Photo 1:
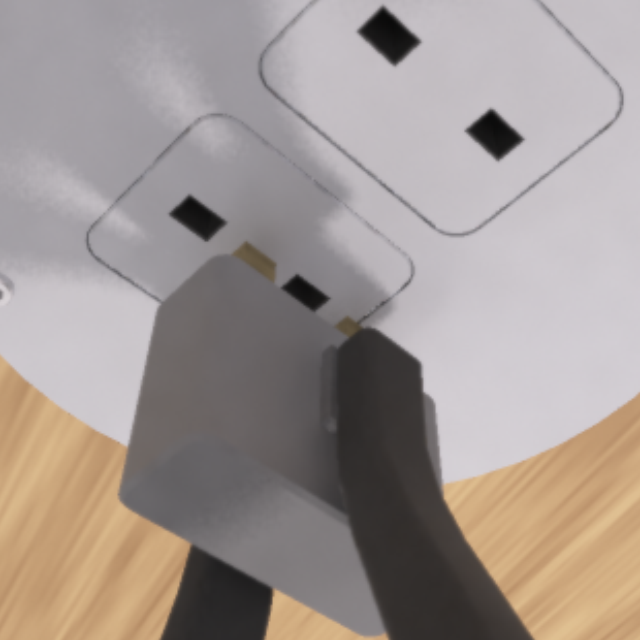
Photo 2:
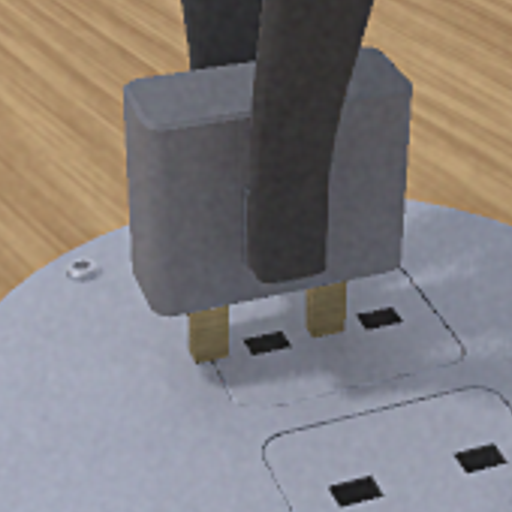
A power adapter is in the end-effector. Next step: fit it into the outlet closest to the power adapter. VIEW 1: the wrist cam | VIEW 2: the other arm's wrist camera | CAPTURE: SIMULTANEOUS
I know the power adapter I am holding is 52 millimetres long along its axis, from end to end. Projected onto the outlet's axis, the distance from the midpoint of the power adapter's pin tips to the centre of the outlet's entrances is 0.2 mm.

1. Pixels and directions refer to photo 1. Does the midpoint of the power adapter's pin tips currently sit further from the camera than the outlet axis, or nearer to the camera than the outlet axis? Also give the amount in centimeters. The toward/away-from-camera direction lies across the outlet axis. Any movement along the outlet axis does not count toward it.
0.65 cm further
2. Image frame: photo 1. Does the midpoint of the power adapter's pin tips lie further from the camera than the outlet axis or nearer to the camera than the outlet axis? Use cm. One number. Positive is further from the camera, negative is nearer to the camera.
0.65
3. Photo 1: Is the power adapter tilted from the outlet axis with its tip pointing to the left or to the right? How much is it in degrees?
0 deg
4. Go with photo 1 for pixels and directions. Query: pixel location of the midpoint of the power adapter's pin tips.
(304,295)
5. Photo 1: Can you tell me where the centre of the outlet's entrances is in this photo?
(252,258)
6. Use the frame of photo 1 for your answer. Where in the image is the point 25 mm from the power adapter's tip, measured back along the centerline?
(299,400)
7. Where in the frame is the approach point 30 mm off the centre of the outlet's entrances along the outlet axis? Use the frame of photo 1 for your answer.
(237,388)
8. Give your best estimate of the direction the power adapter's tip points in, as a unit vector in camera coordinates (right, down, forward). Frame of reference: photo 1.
[-0.02, -0.66, 0.75]
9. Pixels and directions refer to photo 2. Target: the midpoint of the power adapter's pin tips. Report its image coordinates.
(267,343)
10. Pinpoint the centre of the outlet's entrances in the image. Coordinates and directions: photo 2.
(324,330)
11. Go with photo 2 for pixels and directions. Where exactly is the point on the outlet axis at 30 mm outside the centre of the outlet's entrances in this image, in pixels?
(327,189)
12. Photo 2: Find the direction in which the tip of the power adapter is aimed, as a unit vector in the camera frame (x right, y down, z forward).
[-0.05, 0.85, 0.53]
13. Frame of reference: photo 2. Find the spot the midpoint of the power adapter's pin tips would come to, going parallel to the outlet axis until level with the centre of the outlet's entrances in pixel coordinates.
(267,343)
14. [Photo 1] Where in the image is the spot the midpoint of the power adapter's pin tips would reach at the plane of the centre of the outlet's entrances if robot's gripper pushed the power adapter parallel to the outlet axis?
(304,294)
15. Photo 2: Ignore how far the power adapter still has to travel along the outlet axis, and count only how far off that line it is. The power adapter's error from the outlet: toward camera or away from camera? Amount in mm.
Toward camera, 4.2 mm.
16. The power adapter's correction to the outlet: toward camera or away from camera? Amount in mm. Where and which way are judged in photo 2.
Away from camera, 4.2 mm.
